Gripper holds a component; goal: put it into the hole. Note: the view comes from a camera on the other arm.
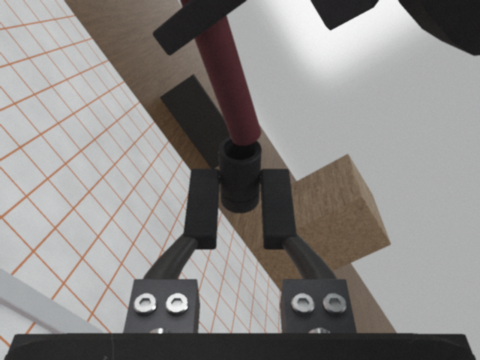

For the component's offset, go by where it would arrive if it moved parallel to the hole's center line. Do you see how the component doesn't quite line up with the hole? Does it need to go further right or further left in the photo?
It needs to go further left.
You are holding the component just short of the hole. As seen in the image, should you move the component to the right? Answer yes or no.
No
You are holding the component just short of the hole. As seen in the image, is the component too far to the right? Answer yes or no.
Yes
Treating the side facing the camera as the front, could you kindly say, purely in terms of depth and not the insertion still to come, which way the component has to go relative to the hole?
Toward the front
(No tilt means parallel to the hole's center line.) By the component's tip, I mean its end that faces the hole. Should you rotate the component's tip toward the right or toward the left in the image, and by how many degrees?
Toward the left, 15°
